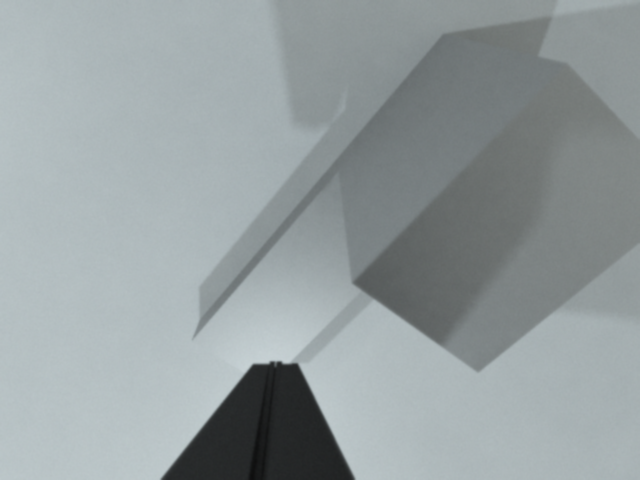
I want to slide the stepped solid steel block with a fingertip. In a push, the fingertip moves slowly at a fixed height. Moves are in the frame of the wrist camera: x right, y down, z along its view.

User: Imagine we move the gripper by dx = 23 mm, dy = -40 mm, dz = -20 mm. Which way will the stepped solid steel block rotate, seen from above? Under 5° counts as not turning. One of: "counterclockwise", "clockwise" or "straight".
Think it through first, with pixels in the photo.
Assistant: The push goes from (277, 391) to (393, 209).
In the photo, it goes mostly up.
The center of mass is at (411, 203). Projected to the push's height, it's at (429, 241).
The push's line passes left of the center of mass.
Pushing up, left of the center of mass, turns it clockwise.
Answer: clockwise
